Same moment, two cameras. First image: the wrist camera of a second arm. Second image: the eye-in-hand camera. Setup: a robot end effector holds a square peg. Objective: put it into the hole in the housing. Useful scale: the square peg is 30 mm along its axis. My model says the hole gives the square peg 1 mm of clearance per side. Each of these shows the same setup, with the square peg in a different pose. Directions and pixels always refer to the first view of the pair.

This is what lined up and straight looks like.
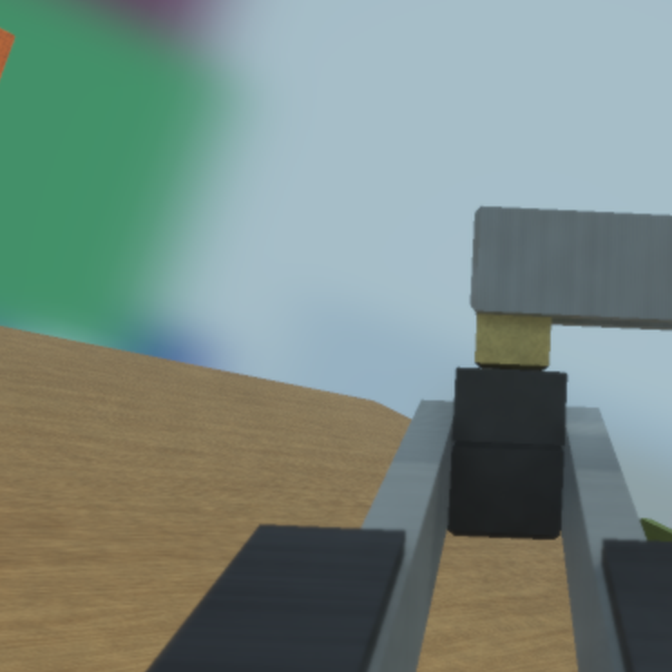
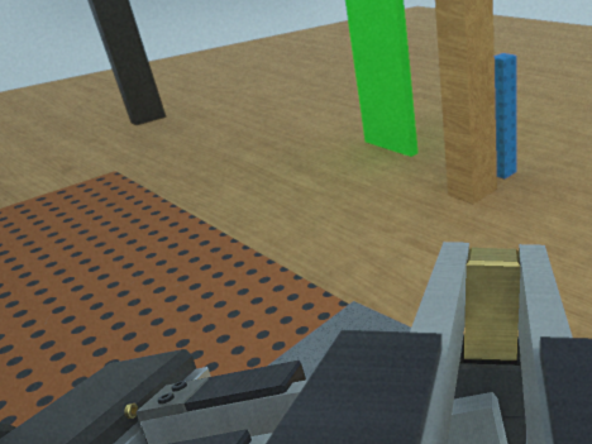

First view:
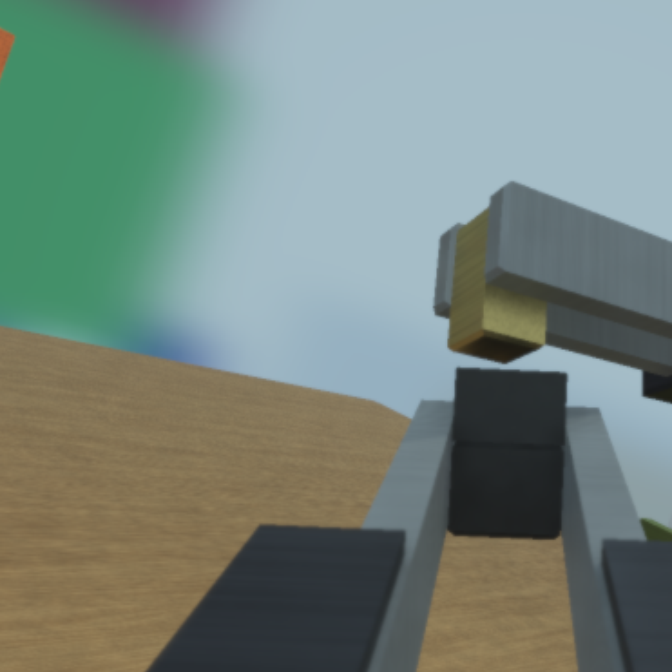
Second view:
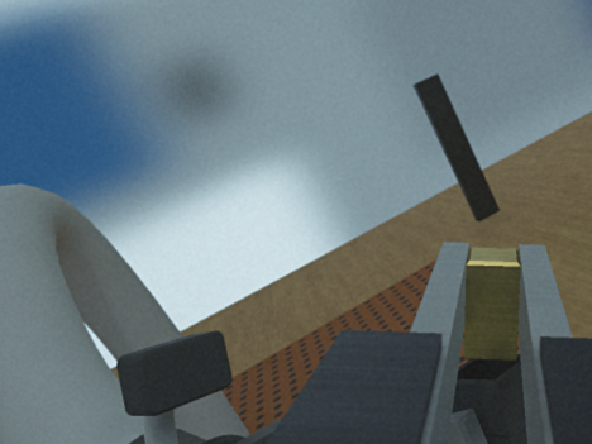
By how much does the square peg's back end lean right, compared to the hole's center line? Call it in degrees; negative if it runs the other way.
1
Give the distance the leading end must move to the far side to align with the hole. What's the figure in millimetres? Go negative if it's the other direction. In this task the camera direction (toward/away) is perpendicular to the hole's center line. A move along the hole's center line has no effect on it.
0
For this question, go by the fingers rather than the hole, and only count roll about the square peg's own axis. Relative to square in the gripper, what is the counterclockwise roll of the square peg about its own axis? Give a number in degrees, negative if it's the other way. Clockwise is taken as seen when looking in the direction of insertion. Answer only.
0
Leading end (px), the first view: (495, 350)
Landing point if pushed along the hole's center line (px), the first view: (494, 369)
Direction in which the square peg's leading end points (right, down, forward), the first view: [-0.05, 0.94, -0.34]
